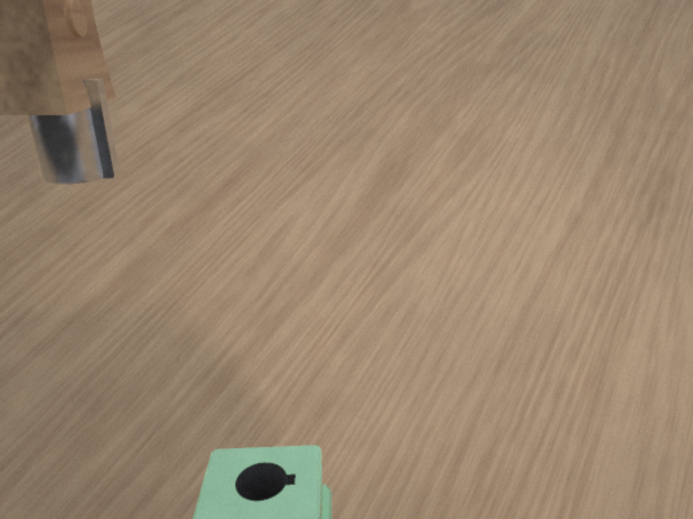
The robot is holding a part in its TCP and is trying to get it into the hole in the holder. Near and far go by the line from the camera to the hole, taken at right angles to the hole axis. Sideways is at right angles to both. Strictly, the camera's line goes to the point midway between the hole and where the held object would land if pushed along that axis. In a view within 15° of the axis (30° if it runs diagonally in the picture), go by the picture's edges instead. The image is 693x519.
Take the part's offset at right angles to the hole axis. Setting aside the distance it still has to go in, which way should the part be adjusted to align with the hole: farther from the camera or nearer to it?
Nearer

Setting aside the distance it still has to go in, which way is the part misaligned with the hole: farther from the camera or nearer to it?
Farther

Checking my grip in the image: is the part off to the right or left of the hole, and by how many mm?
Left, 17 mm
